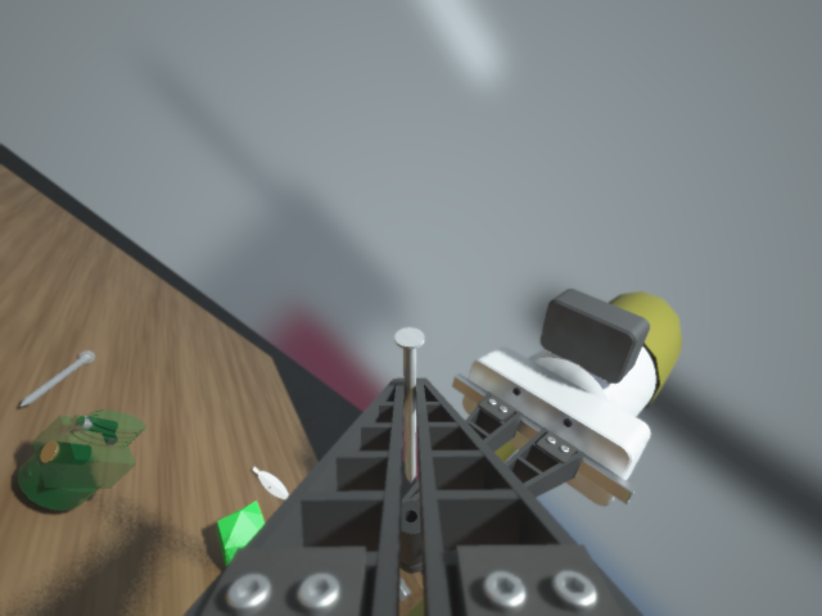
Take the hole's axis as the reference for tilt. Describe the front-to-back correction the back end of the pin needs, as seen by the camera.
Leaning away from the camera

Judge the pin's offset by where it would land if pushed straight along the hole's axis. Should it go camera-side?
Yes.
